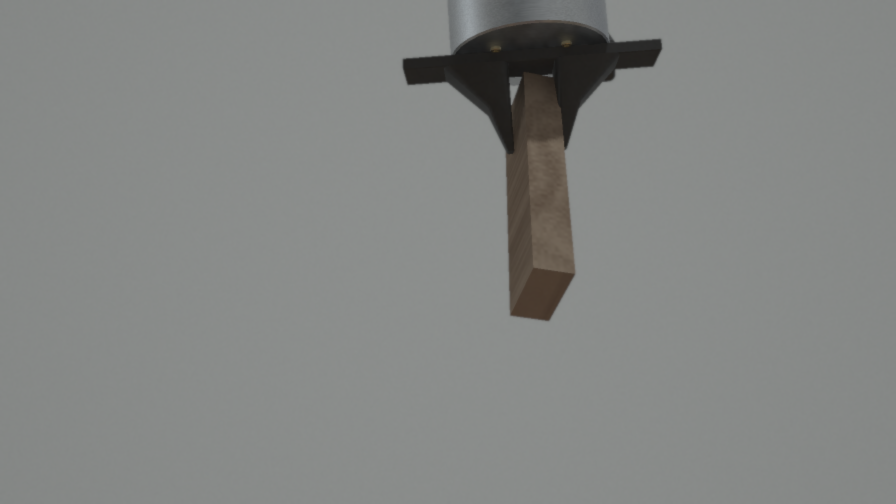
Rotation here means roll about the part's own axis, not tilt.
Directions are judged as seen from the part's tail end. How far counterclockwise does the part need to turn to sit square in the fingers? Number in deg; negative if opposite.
-16

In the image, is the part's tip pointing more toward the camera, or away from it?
toward
